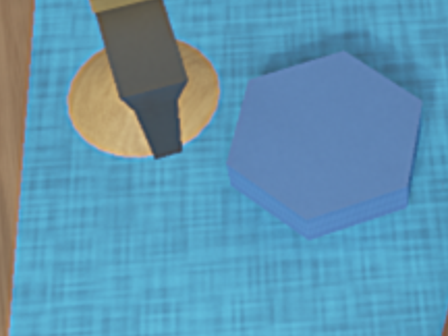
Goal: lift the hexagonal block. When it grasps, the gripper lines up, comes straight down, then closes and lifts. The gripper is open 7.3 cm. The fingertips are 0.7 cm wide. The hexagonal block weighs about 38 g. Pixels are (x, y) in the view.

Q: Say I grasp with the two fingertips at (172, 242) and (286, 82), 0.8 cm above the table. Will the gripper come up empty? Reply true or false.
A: true
